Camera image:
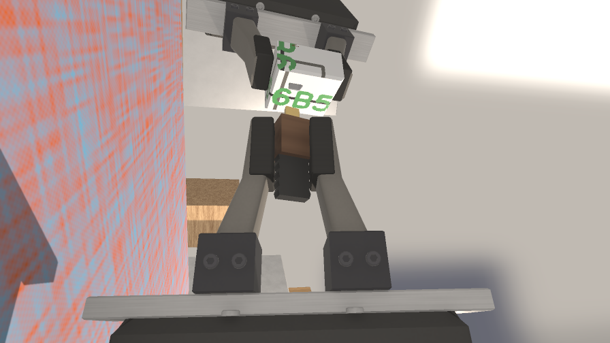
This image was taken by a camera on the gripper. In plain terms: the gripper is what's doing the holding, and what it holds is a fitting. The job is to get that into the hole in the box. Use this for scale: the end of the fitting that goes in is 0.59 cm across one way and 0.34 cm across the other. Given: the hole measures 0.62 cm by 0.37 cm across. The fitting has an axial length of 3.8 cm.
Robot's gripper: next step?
Swing the fitting's tail end 2° to the near side, pivoting on its tip. Turn it 8° counterclockwise, as seen from its tail end. Move the fitting 2 mm right and 7 mm to the far side. Then guide it straight in.
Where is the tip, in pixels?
(291, 109)
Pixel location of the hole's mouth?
(294, 86)
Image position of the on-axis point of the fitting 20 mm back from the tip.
(291, 153)
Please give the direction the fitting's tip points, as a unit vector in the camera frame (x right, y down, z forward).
[-0.03, -0.90, 0.44]
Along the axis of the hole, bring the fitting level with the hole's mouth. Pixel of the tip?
(290, 76)
